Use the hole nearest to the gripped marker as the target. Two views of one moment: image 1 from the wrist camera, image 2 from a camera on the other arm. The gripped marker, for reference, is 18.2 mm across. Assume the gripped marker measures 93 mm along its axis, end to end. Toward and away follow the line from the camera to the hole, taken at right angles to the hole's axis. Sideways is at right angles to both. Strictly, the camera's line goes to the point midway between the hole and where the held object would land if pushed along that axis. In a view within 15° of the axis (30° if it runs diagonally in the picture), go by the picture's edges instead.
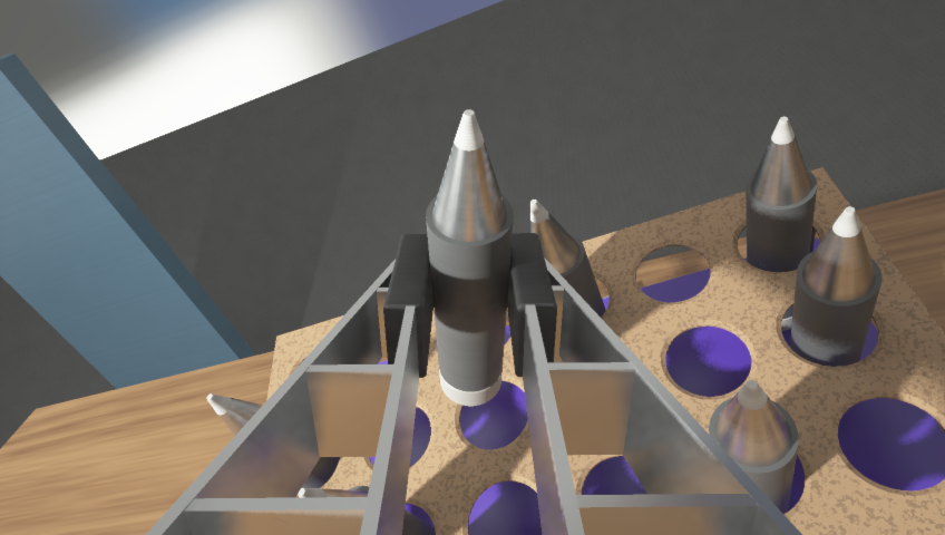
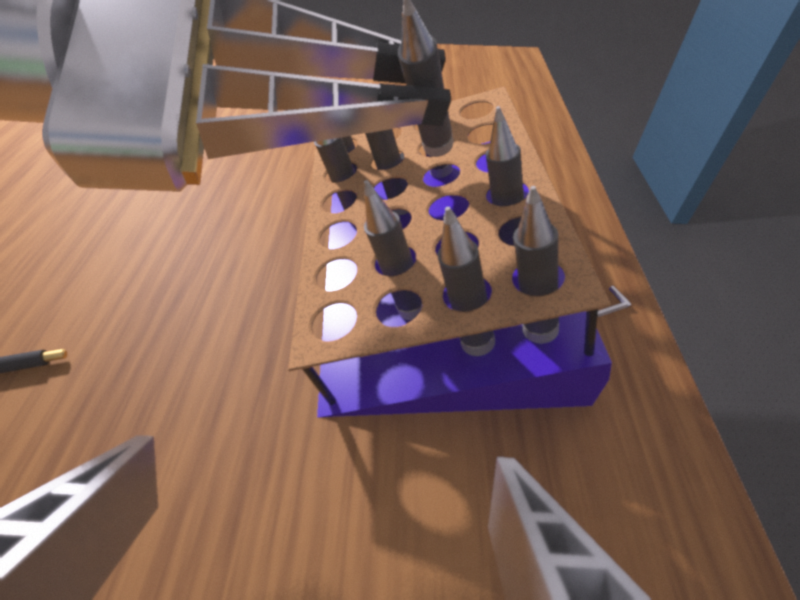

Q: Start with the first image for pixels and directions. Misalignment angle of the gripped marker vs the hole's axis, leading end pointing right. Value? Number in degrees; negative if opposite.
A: -18
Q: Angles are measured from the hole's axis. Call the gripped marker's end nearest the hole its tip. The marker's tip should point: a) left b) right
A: b
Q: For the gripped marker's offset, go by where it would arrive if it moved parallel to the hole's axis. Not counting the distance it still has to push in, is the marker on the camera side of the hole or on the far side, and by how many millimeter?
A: On the far side, 1.6 mm.
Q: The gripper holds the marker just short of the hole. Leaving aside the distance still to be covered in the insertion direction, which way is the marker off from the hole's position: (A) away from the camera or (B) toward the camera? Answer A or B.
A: A
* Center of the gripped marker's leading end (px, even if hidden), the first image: [470, 379]
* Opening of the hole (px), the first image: [492, 412]
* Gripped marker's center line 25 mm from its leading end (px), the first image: [470, 331]
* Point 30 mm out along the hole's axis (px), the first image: [458, 369]
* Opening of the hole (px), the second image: [441, 173]
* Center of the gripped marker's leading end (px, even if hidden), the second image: [438, 145]
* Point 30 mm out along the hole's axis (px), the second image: [431, 129]
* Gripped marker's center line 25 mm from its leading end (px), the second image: [431, 115]
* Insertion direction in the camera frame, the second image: [0.25, 0.64, 0.73]
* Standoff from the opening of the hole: 19.6 mm
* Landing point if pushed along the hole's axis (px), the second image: [444, 172]
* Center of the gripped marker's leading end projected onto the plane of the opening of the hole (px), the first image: [492, 406]
